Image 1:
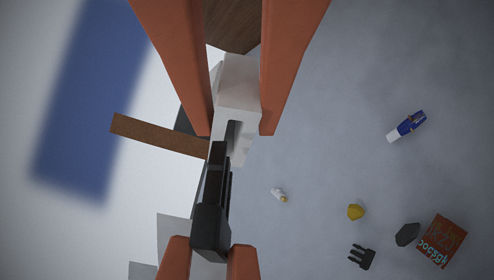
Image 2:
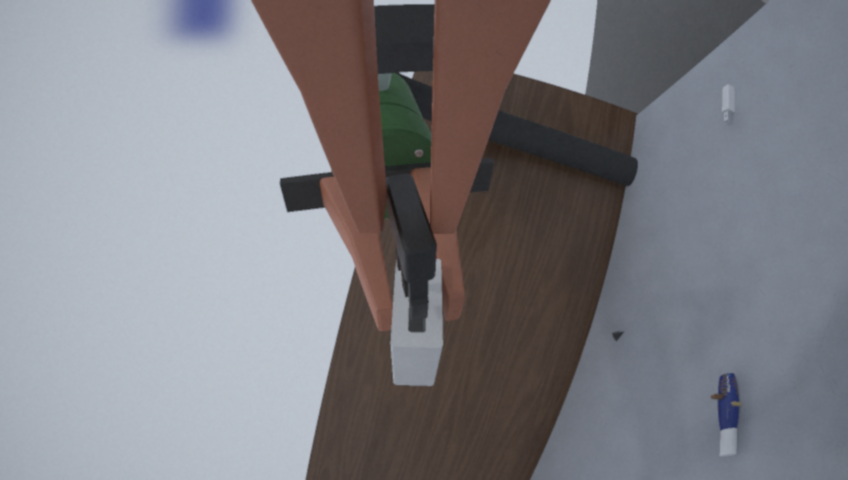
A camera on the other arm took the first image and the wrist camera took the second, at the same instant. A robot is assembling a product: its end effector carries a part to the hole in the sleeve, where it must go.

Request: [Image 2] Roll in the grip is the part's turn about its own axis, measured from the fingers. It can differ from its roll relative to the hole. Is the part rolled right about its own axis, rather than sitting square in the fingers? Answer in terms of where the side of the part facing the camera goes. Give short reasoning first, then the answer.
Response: Across its tip, its midline runs from x=403, y=292 to x=419, y=288
Square in the fingers, that would run from x=403, y=290 to x=419, y=290
So it's rolled about 15° right
Answer: Yes
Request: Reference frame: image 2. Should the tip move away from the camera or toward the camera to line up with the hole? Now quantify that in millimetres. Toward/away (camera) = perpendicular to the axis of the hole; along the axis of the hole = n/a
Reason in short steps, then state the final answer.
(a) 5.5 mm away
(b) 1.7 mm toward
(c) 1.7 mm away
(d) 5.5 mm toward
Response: Image 2: tip at x=411, y=290, hole at x=417, y=299
Image 1: tip at x=223, y=159, hole at x=230, y=141
Let g be the gap along the axis, d the offset away from image 2's camera, and s the offset to the right in image 2
s ≈ -2.5 mm
In image 2 it looks 3.2 mm out along the axis: 0.52 g + 0.85 d + 0.01 s = 3.2
In image 1 it looks 7.9 mm out along the axis: 0.78 g - 0.62 d + 0.09 s = 7.9
Solving: g = 9.0 mm, d = -1.7 mm
Answer: c
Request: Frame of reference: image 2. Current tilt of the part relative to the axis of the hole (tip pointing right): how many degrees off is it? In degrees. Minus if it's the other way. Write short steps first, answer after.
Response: Tip at x=411, y=290
30 mm back along its center line: x=409, y=236
If it were straight, that would be at x=413, y=237
The difference has a component of 4.5 px left
At about 3.26 px/mm, that's 4.5 / 3.26 = 1.4 mm
Its back end leans asin(1.4 / 30) = 3° that way, so its tip points right
Answer: 3
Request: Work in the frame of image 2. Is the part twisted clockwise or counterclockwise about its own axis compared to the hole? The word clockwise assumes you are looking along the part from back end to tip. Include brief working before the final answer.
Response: Across its tip, its midline runs from x=403, y=292 to x=419, y=288
Matched to the hole, that would run from x=403, y=290 to x=419, y=290
So it's rolled about 15° counterclockwise
Answer: Counterclockwise
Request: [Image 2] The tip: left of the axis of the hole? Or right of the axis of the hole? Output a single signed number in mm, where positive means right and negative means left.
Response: -2.5
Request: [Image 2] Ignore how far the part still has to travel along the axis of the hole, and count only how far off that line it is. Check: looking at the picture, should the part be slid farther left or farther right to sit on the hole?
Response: Farther right
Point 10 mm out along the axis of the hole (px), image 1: x=229, y=159
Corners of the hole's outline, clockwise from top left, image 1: x=228, y=119, x=244, y=121, x=232, y=160, x=219, y=158
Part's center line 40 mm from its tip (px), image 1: x=212, y=250
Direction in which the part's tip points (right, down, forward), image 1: [0.04, -0.75, 0.66]
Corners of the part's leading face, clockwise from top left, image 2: x=396, y=265, x=411, y=262, x=428, y=317, x=411, y=321
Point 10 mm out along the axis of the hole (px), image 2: x=418, y=285
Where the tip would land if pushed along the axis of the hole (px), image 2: x=411, y=302
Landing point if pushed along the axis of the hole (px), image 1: x=224, y=143
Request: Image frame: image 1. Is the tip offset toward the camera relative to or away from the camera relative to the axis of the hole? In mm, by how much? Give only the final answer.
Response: Away, 1.4 mm
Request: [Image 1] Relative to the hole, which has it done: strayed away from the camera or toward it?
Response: away
